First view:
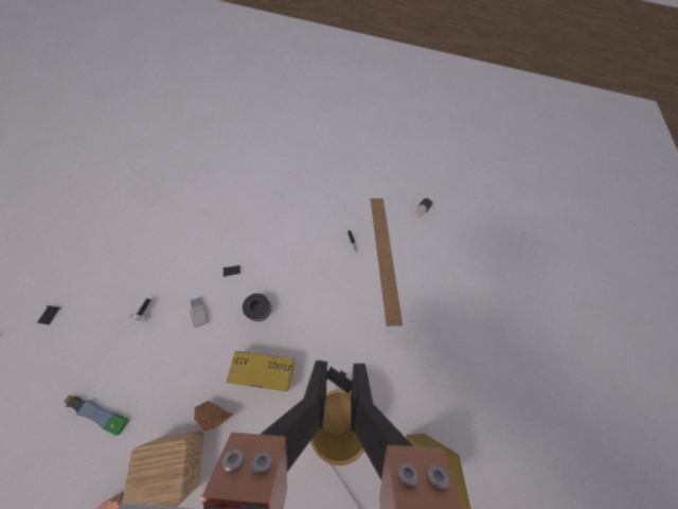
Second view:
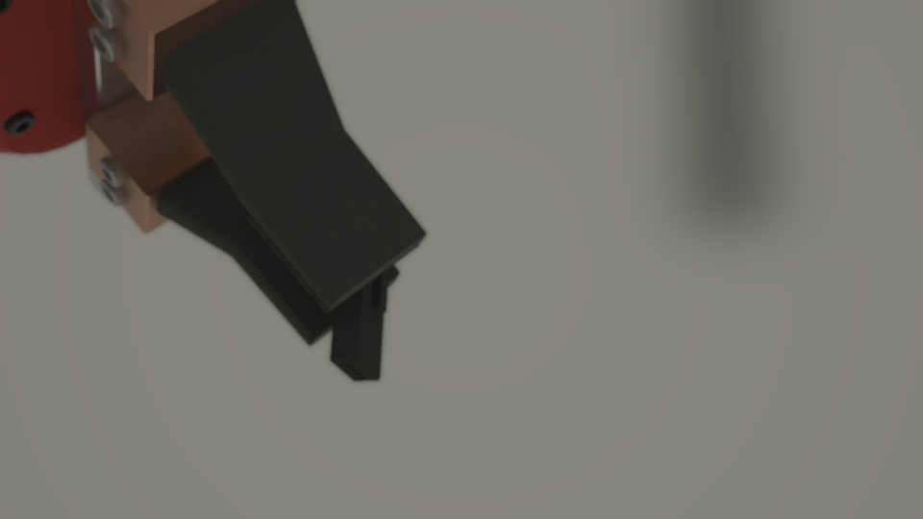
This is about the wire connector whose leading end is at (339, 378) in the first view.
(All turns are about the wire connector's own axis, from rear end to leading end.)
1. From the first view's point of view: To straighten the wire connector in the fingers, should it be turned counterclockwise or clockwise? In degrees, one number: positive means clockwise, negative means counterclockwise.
-29.0
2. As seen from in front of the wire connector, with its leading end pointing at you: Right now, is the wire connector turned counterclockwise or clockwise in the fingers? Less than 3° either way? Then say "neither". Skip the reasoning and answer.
counterclockwise
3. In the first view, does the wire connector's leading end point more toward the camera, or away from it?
away
